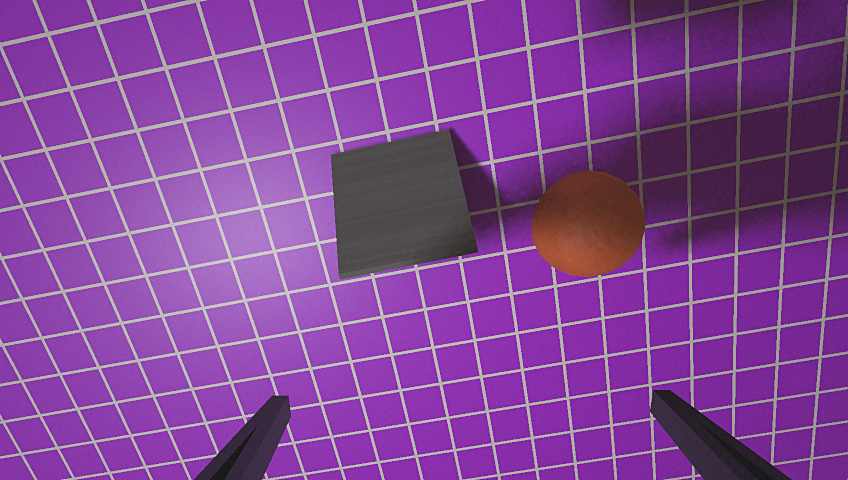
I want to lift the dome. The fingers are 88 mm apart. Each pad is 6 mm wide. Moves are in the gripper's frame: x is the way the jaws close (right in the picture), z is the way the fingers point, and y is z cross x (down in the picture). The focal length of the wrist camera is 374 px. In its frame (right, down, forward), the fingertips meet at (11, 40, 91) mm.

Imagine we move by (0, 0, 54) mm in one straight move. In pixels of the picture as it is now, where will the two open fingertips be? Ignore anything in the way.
(338, 309) and (568, 306)

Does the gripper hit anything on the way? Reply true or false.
false
